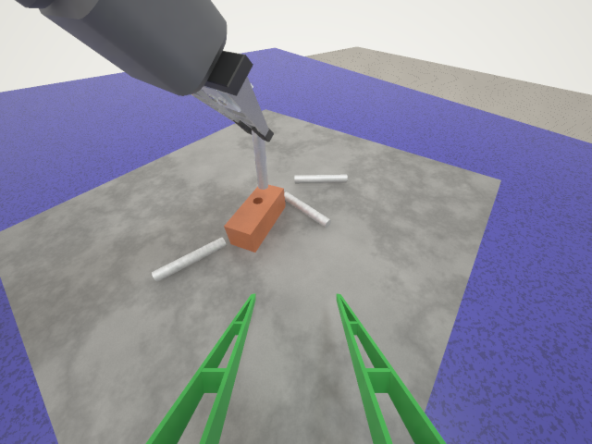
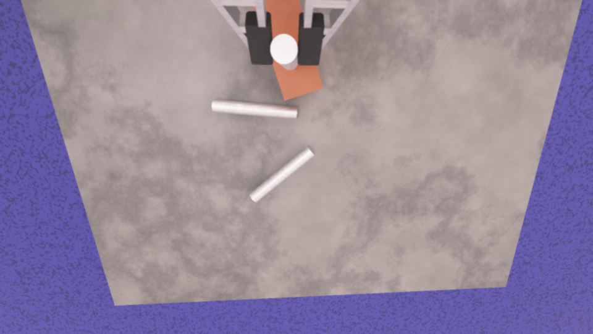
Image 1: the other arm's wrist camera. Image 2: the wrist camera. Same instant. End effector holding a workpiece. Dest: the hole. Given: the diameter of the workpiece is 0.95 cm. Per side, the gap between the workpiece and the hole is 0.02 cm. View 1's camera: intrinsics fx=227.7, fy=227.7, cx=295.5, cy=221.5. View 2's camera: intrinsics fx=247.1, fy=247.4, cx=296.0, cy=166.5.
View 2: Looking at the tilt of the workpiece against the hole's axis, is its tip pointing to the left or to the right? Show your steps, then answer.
Tip at (289, 61)
50 mm back along its center line: (285, 52)
If it were straight, that would be at (290, 46)
The difference has a component of 4.7 px to the left
At about 2.54 px/mm, that's 4.7 / 2.54 = 1.9 mm
Its top leans asin(1.9 / 50) = 2° that way, so its tip points to the right
Final answer: Right
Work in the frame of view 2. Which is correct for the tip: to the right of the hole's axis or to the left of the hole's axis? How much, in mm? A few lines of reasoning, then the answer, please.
Tip at (289, 61), hole at (294, 52)
Gap along the axis ≈ 14.4 mm
Pushed straight in, it lands at (289, 64)
Its miss has a component of 4.5 px to the left
Scale that way ≈ 1.57 px/mm
Offset = 4.5 / 1.57 = 2.9 mm
Final answer: Left, 2.9 mm
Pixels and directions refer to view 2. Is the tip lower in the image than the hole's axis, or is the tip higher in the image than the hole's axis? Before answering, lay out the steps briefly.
Tip at (289, 61), hole at (294, 52)
Gap along the axis ≈ 14.4 mm
Pushed straight in, it lands at (289, 64)
Its miss has a component of 11.9 px toward the bottom of the picture
Scale that way ≈ 1.7 px/mm
Offset = 11.9 / 1.7 = 7.0 mm
Final answer: Lower
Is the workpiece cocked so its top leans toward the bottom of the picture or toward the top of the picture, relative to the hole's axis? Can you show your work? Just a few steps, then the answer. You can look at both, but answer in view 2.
Tip at (289, 61)
50 mm back along its center line: (285, 52)
If it were straight, that would be at (290, 46)
The difference has a component of 6.1 px toward the bottom of the picture
At about 2.78 px/mm, that's 6.1 / 2.78 = 2.2 mm
Its top leans asin(2.2 / 50) = 3° that way, so its tip points toward the top of the picture
Final answer: Down
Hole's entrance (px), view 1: (258, 200)
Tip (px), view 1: (263, 186)
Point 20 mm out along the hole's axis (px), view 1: (254, 183)
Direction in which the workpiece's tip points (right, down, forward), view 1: [-0.02, 0.69, 0.72]
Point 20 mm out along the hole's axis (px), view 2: (294, 46)
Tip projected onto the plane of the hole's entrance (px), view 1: (265, 198)
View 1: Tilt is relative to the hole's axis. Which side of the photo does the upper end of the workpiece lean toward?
The right.
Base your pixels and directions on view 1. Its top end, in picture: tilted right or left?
right
